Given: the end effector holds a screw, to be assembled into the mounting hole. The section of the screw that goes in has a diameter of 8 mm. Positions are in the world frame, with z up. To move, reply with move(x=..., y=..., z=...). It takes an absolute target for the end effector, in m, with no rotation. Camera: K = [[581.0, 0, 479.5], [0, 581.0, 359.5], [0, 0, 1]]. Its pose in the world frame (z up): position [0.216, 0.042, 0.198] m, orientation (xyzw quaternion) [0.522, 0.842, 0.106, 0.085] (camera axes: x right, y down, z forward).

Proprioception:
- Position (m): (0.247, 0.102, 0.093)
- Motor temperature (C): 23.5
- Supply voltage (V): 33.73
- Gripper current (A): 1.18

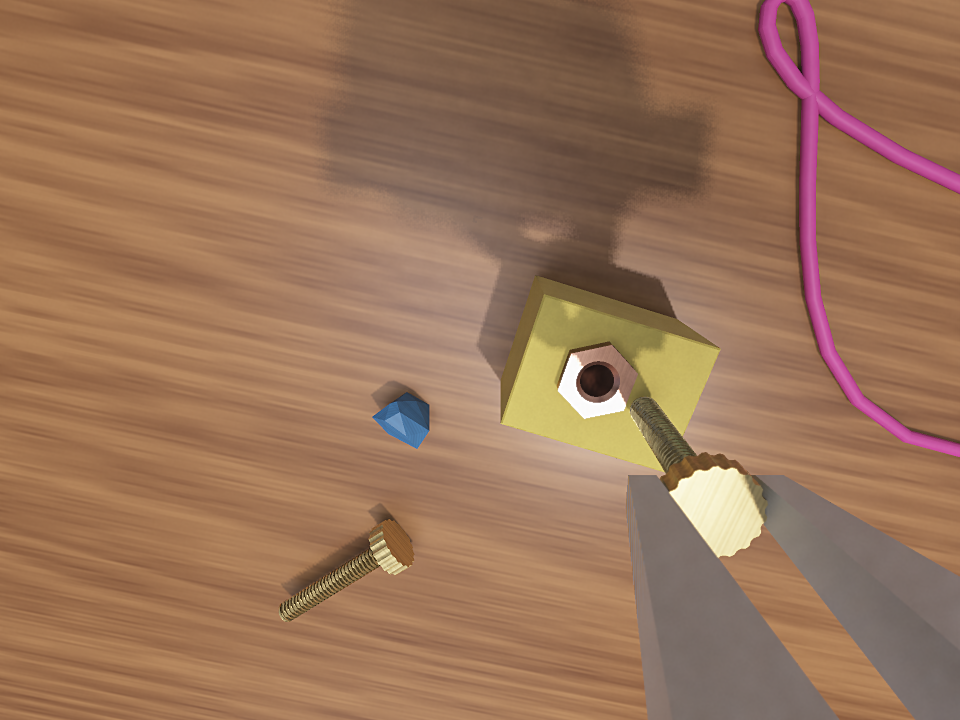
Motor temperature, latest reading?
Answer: 23.5 C
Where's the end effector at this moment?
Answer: (0.247, 0.102, 0.093)
